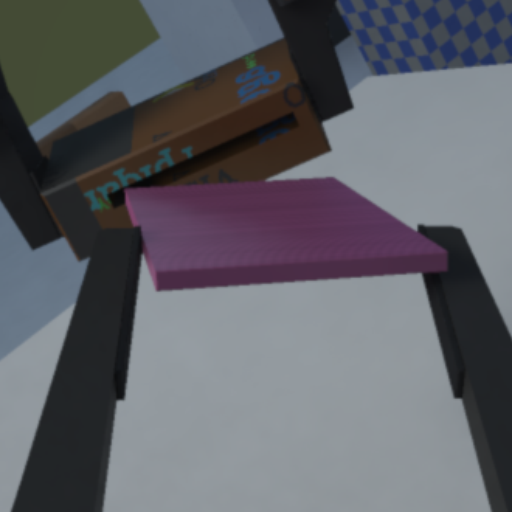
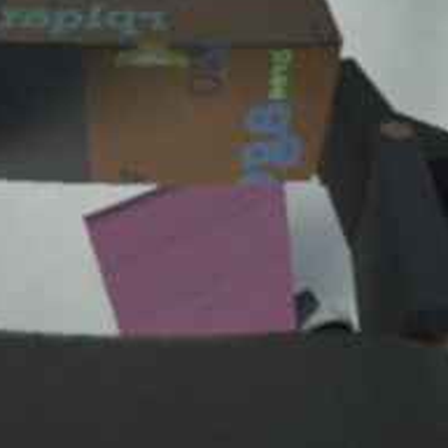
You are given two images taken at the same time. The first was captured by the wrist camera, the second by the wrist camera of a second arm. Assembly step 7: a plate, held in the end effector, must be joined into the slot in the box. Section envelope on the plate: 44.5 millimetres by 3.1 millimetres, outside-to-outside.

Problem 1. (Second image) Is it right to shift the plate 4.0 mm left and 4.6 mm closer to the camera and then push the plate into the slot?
Not yet. Swing the plate's tail end 11.7° left and 9.4° farther from the camera, pivoting on its tip. Roll it 24.0° counterclockwise, as seen from its tail end. Then make that move, and guide it straight in.
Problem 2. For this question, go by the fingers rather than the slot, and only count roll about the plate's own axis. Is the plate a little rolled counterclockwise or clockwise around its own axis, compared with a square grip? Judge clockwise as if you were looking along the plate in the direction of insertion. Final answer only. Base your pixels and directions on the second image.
Counterclockwise
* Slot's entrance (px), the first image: (202, 160)
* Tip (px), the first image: (230, 189)
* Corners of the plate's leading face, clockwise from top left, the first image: (125, 188), (333, 176), (333, 190), (125, 203)
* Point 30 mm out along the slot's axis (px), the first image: (206, 218)
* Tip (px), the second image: (184, 179)
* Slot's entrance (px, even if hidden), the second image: (165, 155)
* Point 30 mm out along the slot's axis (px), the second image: (161, 249)
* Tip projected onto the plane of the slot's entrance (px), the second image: (186, 140)
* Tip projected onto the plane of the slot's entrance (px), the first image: (228, 169)
